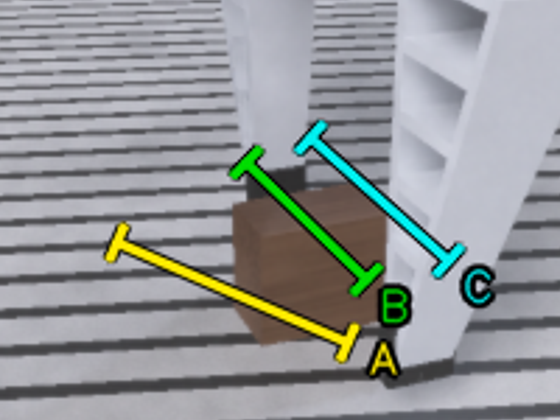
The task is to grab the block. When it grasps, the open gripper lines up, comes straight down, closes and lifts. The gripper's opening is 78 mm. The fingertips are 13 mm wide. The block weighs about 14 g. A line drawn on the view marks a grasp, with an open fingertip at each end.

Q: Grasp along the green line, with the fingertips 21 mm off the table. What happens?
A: It's held firmly, and lifts cleanly.
